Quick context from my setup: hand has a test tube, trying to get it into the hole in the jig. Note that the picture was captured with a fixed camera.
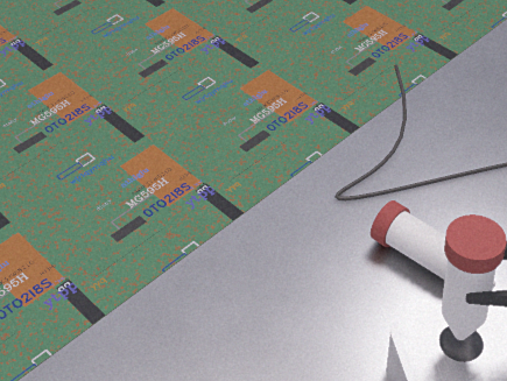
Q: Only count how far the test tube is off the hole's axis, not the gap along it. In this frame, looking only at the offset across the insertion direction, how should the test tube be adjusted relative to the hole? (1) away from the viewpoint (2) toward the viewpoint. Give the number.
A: 2
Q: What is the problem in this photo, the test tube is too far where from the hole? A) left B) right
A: A
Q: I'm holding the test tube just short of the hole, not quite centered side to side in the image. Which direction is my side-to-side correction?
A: Rightward.
